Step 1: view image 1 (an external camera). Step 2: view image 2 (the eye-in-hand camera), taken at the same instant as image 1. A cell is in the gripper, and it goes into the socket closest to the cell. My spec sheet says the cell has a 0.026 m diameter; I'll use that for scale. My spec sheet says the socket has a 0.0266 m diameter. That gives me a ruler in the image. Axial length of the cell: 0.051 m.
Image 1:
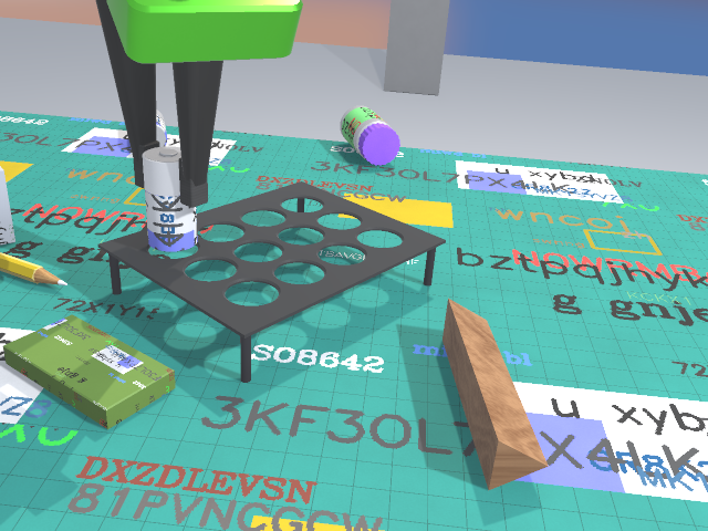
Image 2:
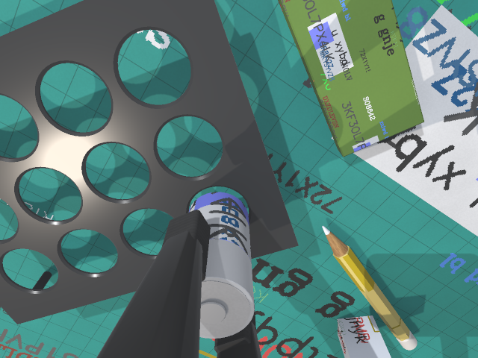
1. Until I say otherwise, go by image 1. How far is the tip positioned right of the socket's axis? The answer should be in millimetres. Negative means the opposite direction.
0.1

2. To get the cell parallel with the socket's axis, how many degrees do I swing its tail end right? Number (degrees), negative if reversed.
0.0

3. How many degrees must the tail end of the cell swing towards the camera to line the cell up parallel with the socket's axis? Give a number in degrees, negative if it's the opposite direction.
0.1
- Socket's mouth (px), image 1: [173, 247]
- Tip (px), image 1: [173, 241]
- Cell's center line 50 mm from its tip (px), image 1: [168, 154]
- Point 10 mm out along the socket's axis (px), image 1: [172, 230]
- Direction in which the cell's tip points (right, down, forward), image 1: [-0.06, 0.89, 0.46]
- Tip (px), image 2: [218, 217]
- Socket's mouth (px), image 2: [218, 214]
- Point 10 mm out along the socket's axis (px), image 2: [217, 227]
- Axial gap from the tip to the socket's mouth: 3.3 mm
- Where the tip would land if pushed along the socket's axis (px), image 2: [218, 213]
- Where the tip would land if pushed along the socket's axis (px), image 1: [173, 247]
